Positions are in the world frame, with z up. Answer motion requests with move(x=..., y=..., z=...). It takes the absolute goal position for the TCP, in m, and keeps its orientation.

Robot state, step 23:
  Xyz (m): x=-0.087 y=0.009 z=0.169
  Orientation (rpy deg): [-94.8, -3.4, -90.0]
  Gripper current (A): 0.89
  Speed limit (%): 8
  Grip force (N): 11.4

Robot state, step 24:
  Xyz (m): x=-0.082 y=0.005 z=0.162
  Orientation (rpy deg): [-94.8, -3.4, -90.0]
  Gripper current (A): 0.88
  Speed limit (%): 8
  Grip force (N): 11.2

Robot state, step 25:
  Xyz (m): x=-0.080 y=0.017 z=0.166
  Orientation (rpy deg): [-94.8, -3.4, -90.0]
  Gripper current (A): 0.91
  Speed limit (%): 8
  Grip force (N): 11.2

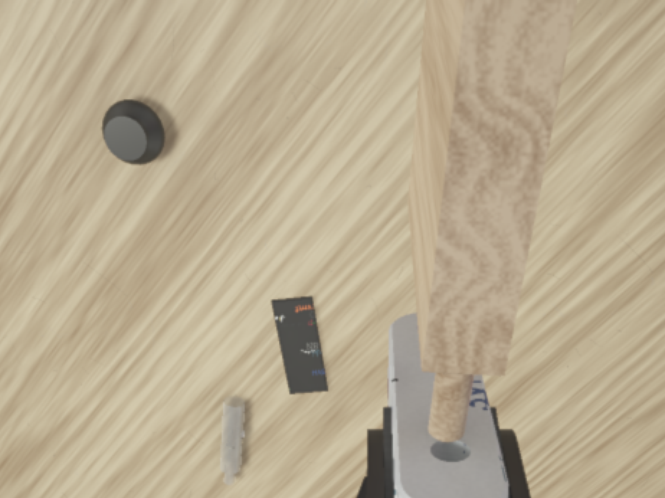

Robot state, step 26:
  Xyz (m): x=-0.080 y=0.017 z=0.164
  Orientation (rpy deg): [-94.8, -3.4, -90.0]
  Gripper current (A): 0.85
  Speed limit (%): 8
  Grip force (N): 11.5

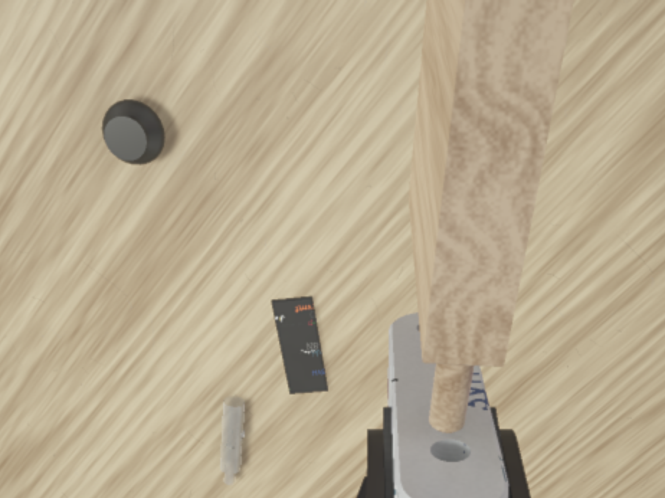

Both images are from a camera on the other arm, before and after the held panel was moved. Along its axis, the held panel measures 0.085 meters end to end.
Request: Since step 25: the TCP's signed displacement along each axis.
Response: x=0.000 y=0.000 z=-0.002
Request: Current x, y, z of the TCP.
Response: x=-0.080 y=0.017 z=0.164
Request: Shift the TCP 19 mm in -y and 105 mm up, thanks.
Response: move(x=-0.080, y=-0.002, z=0.269)
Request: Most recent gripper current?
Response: 0.85 A
